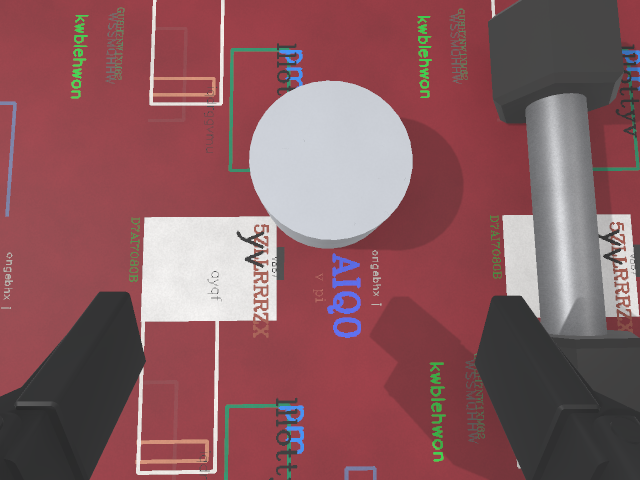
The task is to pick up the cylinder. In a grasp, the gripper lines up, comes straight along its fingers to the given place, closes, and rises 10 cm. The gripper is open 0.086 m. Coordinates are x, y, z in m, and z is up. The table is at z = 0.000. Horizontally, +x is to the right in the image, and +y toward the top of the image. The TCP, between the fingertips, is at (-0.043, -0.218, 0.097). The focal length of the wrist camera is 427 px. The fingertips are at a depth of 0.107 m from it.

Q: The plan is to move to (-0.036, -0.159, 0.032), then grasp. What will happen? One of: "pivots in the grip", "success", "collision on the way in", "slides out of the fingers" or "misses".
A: success

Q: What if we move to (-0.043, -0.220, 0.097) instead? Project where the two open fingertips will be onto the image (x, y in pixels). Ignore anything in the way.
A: (138, 336) and (482, 339)

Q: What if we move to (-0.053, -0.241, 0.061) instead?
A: (149, 388) and (411, 390)

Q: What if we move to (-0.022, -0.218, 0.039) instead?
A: (255, 313) and (476, 315)

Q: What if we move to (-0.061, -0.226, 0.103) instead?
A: (48, 364) and (418, 367)

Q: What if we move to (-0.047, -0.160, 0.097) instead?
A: (132, 103) and (457, 109)

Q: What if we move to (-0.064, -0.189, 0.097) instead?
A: (61, 212) and (397, 217)
